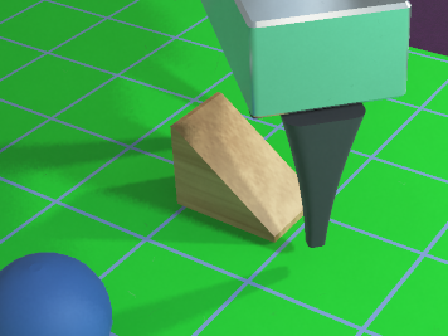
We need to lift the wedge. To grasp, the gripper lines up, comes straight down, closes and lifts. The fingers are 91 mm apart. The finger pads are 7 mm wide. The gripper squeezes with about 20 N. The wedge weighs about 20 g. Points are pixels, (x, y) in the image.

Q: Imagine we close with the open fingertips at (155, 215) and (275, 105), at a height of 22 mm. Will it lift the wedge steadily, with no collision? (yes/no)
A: yes
